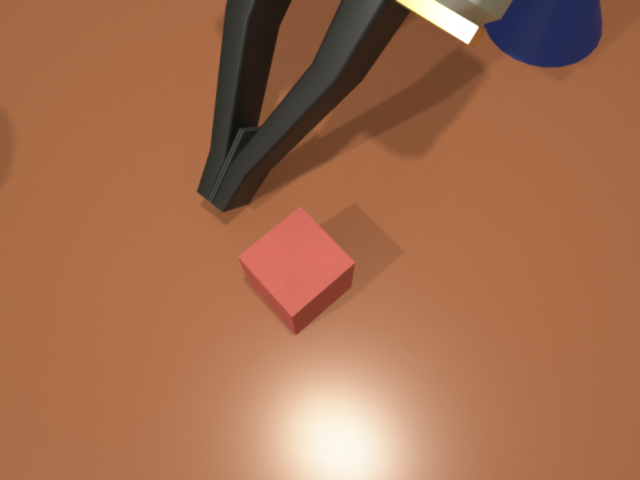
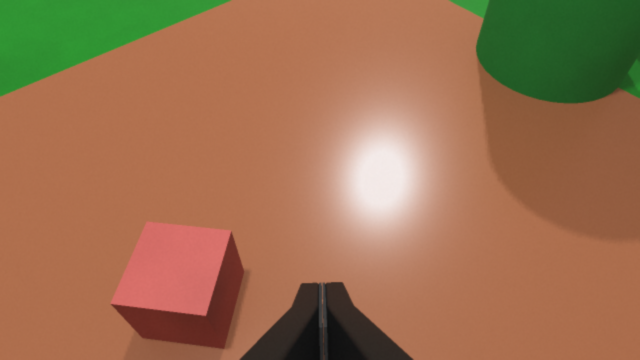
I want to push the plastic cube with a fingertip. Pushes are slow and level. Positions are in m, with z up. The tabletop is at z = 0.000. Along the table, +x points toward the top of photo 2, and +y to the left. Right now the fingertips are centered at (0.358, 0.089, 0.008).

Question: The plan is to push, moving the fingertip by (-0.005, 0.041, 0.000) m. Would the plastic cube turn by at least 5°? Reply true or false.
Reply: true

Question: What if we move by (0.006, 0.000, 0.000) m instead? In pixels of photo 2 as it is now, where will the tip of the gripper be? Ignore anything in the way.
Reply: (322, 291)

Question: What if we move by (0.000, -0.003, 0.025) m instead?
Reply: (331, 273)
